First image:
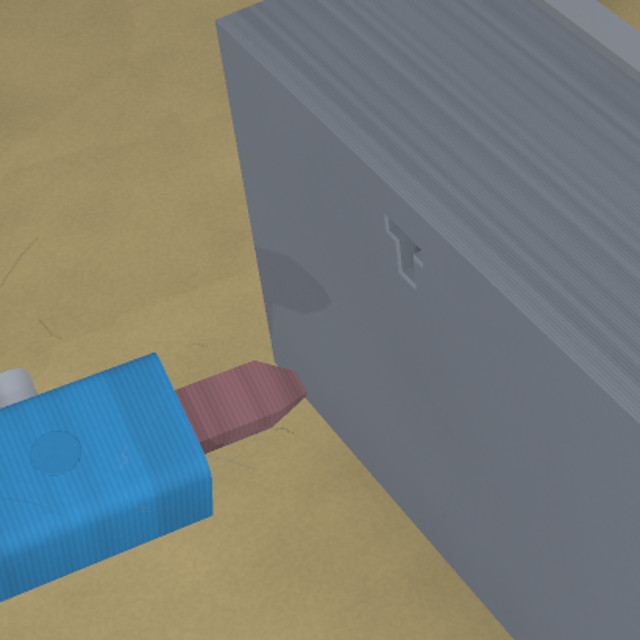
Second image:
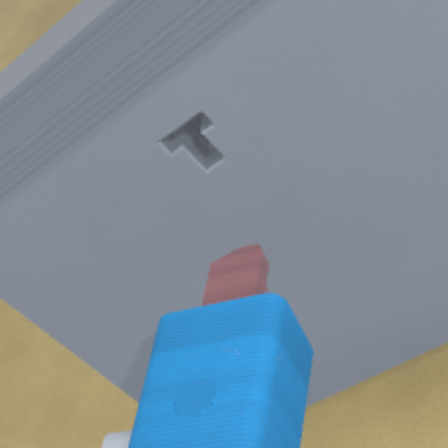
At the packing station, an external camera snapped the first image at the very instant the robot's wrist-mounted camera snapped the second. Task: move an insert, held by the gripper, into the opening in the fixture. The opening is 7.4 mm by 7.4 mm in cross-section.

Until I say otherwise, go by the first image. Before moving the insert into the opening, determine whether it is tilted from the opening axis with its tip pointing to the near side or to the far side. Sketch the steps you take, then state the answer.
If it were straight, the insert would be seen about 74° from end-on
It's seen about 77° from end-on
Its rear end leans 77 - 74 = 3° to the far side, so its tip points to the near side
Answer: near side
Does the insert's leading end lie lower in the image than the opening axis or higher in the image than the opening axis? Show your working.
Tip at [300, 388], opening at [404, 256]
Gap along the axis ≈ 17.6 mm
Pushed straight in, it lands at [429, 321]
Its miss has a component of 68.9 px toward the bottom of the picture
Scale that way ≈ 8.5 px/mm
Offset = 68.9 / 8.5 = 8.1 mm
Answer: lower
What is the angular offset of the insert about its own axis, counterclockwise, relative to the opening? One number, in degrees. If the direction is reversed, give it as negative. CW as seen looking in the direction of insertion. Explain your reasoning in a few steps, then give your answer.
Across its tip, its midline runs from [295, 378] to [306, 399]
Matched to the opening, that would run from [295, 380] to [306, 397]
So it's rolled about 15° clockwise
Answer: -15
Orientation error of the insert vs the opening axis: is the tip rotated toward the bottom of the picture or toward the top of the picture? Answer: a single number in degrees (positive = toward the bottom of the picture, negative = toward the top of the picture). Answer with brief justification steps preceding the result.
Tip at [300, 388]
30 mm back along its center line: [42, 488]
If it were straight, that would be at [56, 515]
The difference has a component of 30.4 px toward the top of the picture
At about 9.39 px/mm, that's 30.4 / 9.39 = 3.2 mm
Its rear end leans asin(3.2 / 30) = 6° that way, so its tip points toward the bottom of the picture
Answer: +6
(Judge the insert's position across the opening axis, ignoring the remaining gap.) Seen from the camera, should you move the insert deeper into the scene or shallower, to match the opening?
Shallower
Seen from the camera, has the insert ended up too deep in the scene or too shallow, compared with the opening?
Too deep
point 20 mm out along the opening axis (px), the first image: [255, 331]
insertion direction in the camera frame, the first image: [0.81, -0.40, 0.44]
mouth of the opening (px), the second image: [197, 147]
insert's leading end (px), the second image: [252, 254]
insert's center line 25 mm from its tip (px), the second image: [222, 410]
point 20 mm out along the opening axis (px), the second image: [188, 249]
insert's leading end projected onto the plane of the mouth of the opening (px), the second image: [255, 165]
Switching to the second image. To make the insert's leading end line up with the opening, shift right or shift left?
left
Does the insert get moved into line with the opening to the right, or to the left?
left
